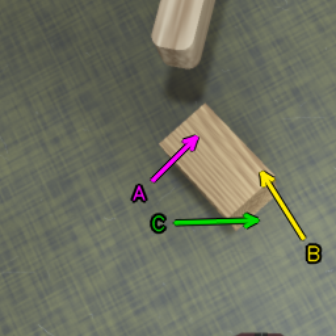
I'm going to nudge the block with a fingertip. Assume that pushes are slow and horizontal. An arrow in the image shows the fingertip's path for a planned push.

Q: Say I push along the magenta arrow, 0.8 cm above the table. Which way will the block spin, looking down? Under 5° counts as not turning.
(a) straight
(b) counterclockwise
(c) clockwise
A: c
